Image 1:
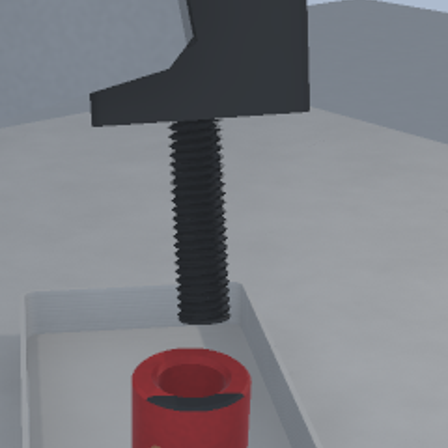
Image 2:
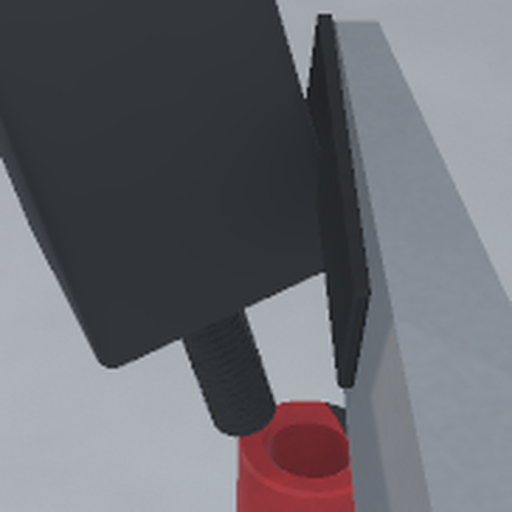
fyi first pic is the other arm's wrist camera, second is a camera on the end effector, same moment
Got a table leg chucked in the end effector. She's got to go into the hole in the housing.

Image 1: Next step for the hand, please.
Swing the table leg's tail end 5 degrees to the right and 16 degrees toward the viewer, pivoting on its tip. Move the table leg 1.2 mm to the left and 5.8 mm toward the viewer. Then guide it straight in.
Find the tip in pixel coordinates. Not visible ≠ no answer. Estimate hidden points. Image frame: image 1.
[204, 319]
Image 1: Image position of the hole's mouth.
[191, 376]
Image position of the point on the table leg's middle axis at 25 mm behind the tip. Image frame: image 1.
[192, 85]
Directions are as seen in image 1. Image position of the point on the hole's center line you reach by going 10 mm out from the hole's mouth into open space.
[193, 293]
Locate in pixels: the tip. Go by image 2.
[244, 412]
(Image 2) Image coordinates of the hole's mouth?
[310, 444]
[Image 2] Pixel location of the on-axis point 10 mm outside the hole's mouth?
[314, 354]
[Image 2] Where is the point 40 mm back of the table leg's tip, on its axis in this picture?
[121, 67]
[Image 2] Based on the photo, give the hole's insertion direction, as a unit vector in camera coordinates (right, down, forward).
[0.04, 0.88, 0.47]
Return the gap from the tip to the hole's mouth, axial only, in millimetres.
3.8 mm
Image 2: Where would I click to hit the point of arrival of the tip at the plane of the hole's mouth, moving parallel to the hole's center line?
[243, 445]
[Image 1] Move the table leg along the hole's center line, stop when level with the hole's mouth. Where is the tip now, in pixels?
[203, 349]
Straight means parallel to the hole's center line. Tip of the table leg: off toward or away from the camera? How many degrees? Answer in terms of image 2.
Away, 10°
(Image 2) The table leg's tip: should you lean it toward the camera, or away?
toward
